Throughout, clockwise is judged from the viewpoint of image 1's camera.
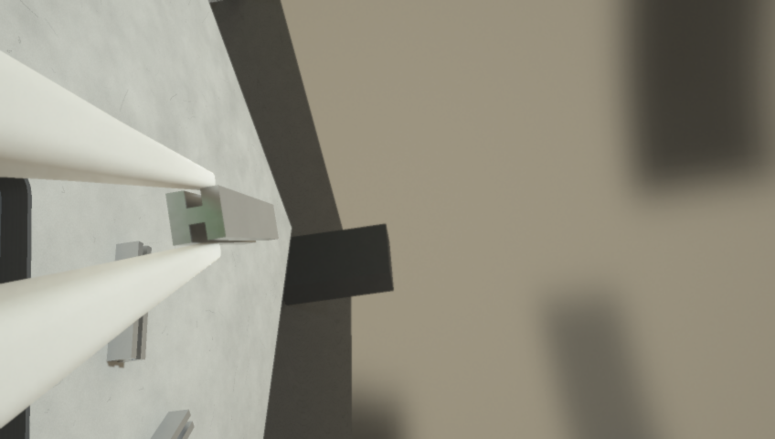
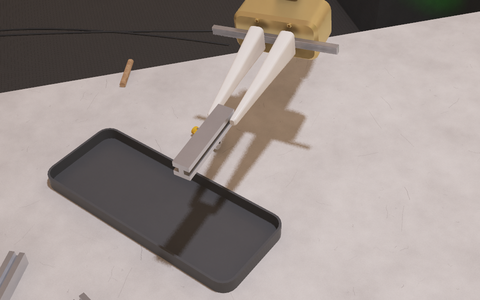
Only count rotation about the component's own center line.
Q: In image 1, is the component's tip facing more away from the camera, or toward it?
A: away
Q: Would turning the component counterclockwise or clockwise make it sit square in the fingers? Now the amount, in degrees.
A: clockwise, 6°
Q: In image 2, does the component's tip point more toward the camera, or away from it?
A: toward
